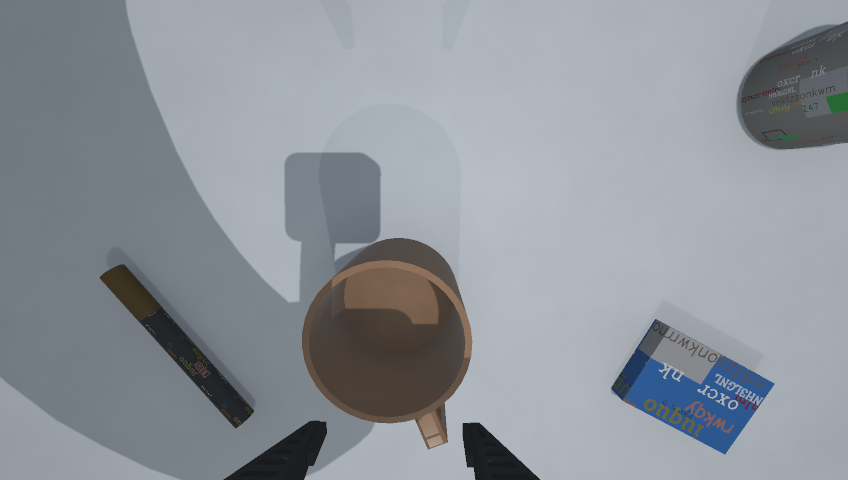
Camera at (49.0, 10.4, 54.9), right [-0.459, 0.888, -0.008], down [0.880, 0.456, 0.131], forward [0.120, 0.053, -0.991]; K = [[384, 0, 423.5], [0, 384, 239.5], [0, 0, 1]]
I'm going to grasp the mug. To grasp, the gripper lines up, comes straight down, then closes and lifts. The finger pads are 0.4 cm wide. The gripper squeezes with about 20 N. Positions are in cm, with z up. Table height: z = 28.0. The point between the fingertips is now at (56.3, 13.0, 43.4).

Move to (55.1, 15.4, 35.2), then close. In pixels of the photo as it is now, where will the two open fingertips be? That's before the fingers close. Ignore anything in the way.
(417, 334) and (499, 335)

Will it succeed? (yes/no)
yes

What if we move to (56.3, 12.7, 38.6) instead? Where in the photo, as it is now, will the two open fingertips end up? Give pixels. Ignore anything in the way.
(347, 359) and (445, 359)

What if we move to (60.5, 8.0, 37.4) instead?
(227, 378) and (318, 379)
